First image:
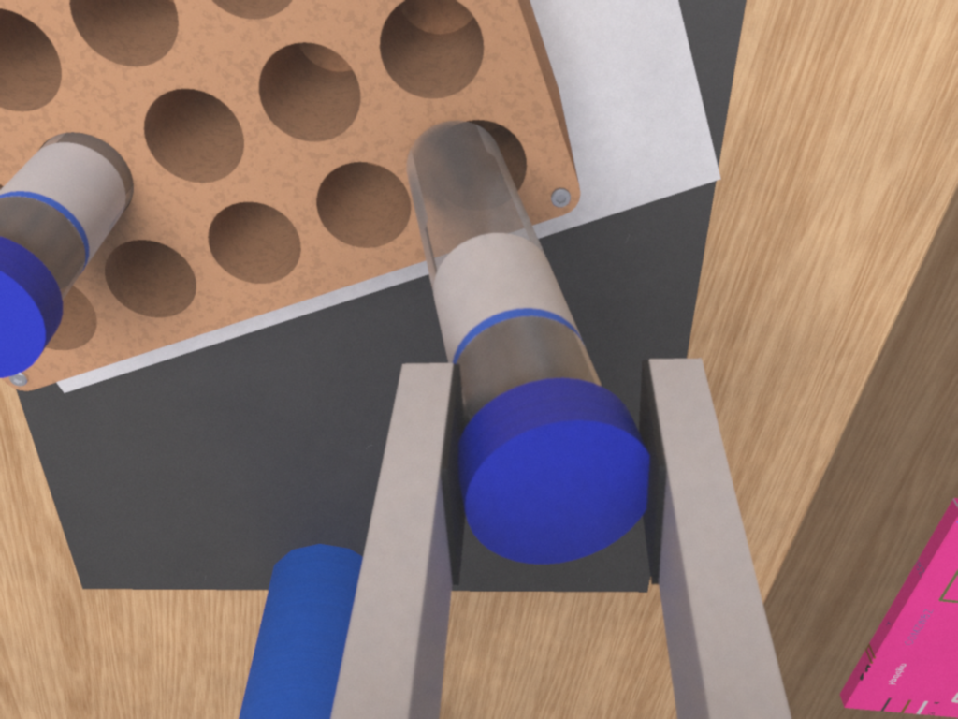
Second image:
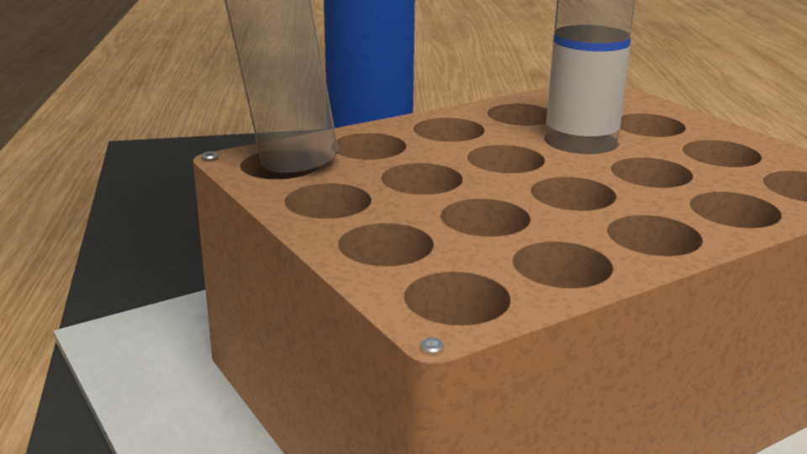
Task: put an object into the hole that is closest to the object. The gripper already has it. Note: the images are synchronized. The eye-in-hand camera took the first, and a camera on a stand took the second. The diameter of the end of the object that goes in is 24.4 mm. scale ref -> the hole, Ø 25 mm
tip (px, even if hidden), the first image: (453, 164)
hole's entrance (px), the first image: (478, 166)
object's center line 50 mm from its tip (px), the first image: (484, 260)
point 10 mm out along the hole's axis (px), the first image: (478, 182)
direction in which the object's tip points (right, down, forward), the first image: [-0.15, -0.57, 0.81]
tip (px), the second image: (300, 159)
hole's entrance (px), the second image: (280, 164)
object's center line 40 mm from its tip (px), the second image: (274, 34)
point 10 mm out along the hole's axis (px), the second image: (278, 134)
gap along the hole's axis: 1.8 mm
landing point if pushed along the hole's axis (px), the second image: (300, 164)
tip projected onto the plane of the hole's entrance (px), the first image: (453, 162)
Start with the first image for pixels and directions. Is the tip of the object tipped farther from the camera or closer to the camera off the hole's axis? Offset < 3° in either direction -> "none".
none
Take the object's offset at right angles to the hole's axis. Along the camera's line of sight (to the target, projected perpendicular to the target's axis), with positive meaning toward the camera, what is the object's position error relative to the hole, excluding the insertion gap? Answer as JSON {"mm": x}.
{"mm": 1.0}
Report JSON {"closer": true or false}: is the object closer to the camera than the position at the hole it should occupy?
{"closer": true}
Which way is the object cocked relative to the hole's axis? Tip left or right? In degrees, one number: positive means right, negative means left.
-9
